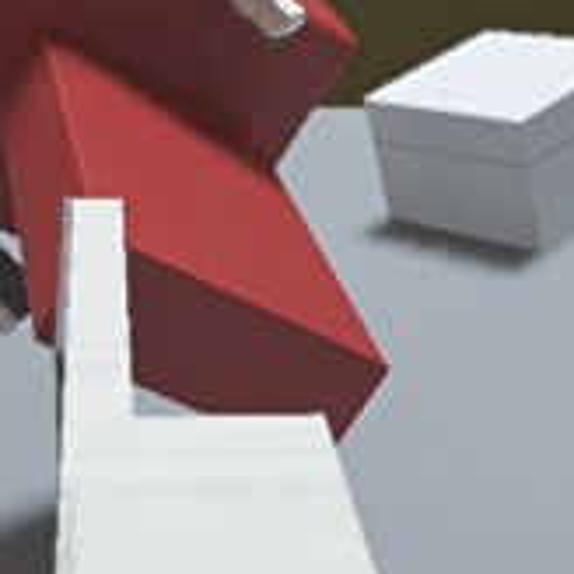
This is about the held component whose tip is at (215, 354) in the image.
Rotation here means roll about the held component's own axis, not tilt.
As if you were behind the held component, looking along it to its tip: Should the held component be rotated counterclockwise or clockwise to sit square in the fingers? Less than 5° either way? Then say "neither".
Counterclockwise
